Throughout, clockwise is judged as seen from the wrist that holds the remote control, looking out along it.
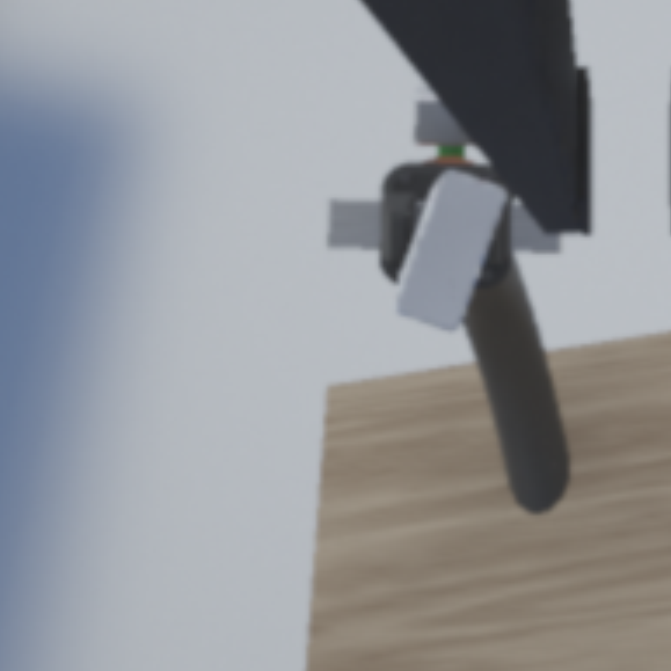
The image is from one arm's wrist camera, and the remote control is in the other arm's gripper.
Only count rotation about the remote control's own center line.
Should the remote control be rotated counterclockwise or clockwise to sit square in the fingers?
clockwise
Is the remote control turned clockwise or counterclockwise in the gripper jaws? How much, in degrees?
counterclockwise, 18°
